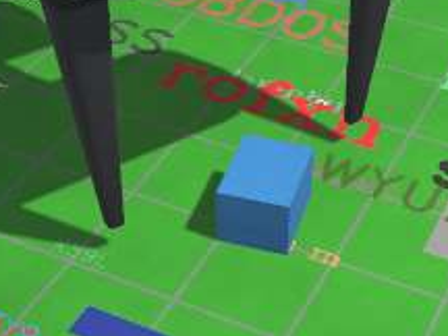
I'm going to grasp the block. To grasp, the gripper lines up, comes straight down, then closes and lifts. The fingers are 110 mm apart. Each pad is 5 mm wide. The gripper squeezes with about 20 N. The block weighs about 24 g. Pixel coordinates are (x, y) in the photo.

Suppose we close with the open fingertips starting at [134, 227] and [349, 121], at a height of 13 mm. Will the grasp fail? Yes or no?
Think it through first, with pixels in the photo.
Way in: clear.
The fingers overlap it by 12 mm from their tips.
They meet a corner or a slope.
That's too steep for friction to hold.
Answer: Yes
